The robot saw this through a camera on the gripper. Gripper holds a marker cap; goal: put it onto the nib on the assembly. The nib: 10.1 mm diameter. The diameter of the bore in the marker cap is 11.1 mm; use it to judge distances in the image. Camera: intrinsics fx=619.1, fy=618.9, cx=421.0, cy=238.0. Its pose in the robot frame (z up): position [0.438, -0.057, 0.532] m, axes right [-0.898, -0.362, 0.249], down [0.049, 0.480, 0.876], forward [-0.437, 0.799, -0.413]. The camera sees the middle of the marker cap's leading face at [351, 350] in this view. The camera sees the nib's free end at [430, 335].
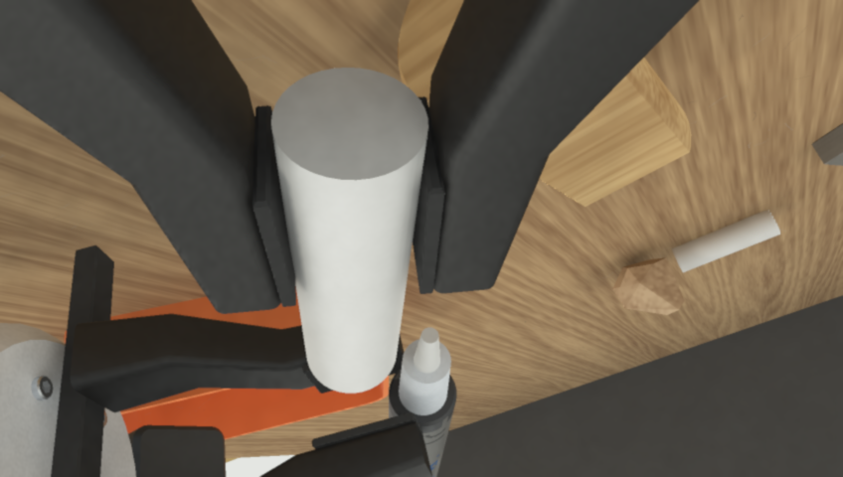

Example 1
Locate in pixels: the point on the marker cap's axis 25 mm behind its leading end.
[351, 271]

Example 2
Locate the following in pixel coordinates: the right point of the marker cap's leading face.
[396, 351]

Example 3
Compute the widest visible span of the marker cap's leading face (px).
90

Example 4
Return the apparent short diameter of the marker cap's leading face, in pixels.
82

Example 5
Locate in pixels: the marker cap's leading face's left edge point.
[306, 349]

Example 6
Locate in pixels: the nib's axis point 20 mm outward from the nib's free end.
[437, 275]

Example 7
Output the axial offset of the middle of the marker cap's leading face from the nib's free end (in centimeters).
0.39

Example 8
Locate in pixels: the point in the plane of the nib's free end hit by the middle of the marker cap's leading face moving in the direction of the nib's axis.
[353, 360]

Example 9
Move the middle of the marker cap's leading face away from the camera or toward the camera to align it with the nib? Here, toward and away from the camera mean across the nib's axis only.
away

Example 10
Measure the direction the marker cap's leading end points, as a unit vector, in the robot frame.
[-0.25, 0.96, 0.13]

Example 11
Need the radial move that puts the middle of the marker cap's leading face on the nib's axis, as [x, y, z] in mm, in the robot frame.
[-13.2, -3.9, -1.4]

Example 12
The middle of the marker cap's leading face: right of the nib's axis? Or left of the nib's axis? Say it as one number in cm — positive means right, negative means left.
-1.30

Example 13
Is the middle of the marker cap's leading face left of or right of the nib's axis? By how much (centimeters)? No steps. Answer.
1.30 cm left

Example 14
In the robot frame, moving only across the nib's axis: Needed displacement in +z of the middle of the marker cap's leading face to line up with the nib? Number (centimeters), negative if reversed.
-0.14

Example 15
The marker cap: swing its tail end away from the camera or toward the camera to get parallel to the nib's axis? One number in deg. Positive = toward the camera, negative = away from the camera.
0

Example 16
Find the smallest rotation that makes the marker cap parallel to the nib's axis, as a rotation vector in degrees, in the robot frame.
[1, 0, 3]

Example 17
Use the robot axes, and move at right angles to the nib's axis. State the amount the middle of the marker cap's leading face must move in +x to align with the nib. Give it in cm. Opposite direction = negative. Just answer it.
-1.32

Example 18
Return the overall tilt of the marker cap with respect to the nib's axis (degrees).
3
